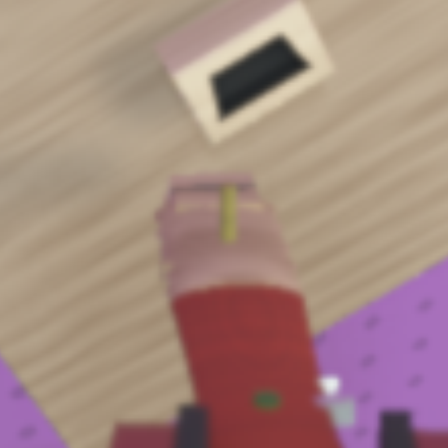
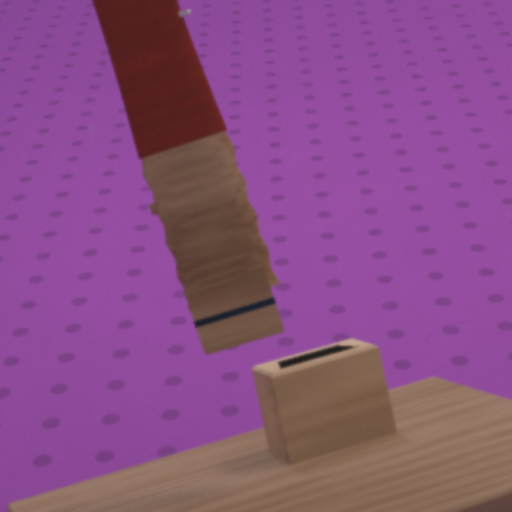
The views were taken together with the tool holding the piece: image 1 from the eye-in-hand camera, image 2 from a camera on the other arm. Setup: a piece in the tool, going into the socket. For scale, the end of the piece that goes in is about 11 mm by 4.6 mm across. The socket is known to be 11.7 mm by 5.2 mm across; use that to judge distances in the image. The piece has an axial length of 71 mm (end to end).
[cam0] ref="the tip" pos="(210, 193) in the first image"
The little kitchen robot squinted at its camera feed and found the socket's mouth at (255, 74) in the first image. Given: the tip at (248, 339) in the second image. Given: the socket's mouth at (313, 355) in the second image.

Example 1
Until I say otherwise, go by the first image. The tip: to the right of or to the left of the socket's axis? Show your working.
Tip at (210, 193), socket at (255, 74)
Gap along the axis ≈ 5.7 mm
Pushed straight in, it lands at (200, 175)
Its miss has a component of 55.3 px to the left
Scale that way ≈ 9.07 px/mm
Offset = 55.3 / 9.07 = 6.1 mm
Answer: Left
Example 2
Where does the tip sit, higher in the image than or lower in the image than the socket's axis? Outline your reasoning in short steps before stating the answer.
Tip at (210, 193), socket at (255, 74)
Gap along the axis ≈ 5.7 mm
Pushed straight in, it lands at (200, 175)
Its miss has a component of 96.8 px toward the bottom of the picture
Scale that way ≈ 9.03 px/mm
Offset = 96.8 / 9.03 = 10.7 mm
Answer: Lower
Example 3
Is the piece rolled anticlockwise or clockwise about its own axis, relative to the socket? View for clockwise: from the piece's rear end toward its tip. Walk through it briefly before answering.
Across its tip, its midline runs from (163, 194) to (258, 192)
Matched to the socket, that would run from (169, 216) to (253, 170)
So it's rolled about 29° clockwise
Answer: Clockwise
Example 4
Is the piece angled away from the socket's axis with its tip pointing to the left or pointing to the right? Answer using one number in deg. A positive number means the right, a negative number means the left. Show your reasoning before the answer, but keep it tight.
Tip at (210, 193)
50 mm back along its center line: (269, 435)
If it were straight, that would be at (339, 419)
The difference has a component of 69.2 px to the left
At about 12.7 px/mm, that's 69.2 / 12.7 = 5.4 mm
Its rear end leans asin(5.4 / 50) = 6° that way, so its tip points to the right
Answer: 6
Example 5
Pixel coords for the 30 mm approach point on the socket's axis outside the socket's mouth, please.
(331, 168)
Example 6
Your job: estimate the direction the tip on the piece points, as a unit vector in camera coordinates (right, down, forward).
[-0.10, -0.52, 0.85]
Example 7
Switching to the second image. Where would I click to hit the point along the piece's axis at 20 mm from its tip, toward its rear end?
(199, 193)
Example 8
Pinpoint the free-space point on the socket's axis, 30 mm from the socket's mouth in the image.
(268, 141)
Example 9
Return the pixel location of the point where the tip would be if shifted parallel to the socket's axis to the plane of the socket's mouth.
(257, 382)
